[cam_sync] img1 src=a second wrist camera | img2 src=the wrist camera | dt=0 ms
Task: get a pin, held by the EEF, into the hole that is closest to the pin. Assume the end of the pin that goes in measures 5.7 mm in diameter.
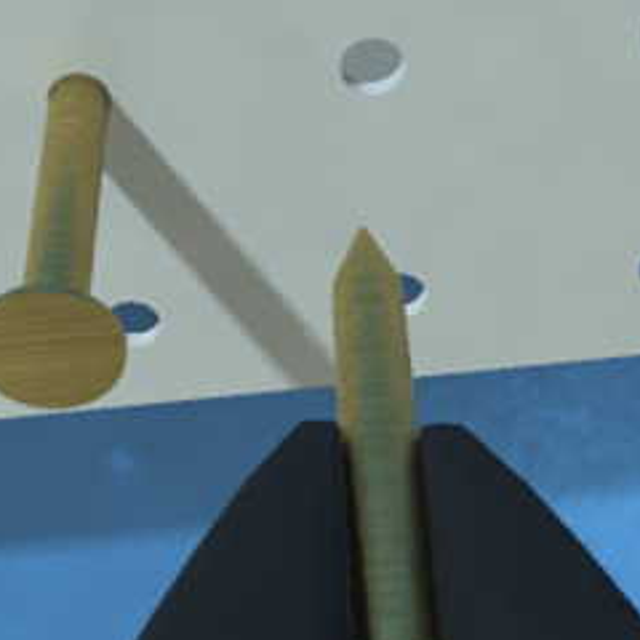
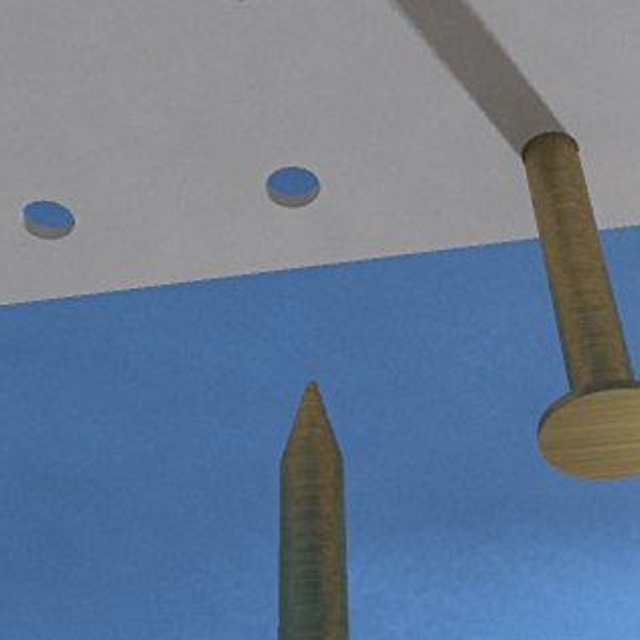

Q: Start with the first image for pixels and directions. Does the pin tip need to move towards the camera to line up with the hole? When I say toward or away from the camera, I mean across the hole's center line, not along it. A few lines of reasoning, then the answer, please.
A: The first image: leading end at [362, 231], hole at [372, 66]
The second image: leading end at [311, 382], hole at [292, 187]
Let g be the gap along the axis, d the offset away from the first image's camera, and s the offset to the right in the first image
s ≈ -1.8 mm
In the first image it looks 13.2 mm out along the axis: 0.54 g + 0.84 d + 0.01 s = 13.2
In the second image it looks 18.1 mm out along the axis: 0.68 g - 0.73 d + 0.11 s = 18.1
Solving: g = 25.9 mm, d = -0.9 mm
Answer: no
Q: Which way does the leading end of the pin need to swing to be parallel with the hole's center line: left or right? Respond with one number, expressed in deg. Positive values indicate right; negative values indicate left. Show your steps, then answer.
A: Leading end at [362, 231]
30 mm back along its center line: [380, 465]
If it were straight, that would be at [378, 487]
The difference has a component of 3.3 px right
At about 14.08 px/mm, that's 3.3 / 14.08 = 0.2 mm
Its rear end leans asin(0.2 / 30) = 0° that way
Answer: 0
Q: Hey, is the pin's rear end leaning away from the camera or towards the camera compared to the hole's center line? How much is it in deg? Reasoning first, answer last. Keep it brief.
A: If it were straight, the pin would be seen about 37° from end-on
It's seen about 33° from end-on
Its rear end leans 37 - 33 = 4° towards the camera, so its leading end points away from the camera
Answer: towards, 4 degrees
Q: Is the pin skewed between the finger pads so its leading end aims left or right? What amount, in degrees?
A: 0 degrees
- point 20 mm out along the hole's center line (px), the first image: [381, 195]
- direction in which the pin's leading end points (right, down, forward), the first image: [0.01, -0.65, 0.76]
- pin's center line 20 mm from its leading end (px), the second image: [313, 587]
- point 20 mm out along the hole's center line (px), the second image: [291, 328]
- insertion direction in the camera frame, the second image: [0.00, -0.66, 0.75]
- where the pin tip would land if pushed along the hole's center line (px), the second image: [310, 192]
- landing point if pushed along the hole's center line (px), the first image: [352, 59]
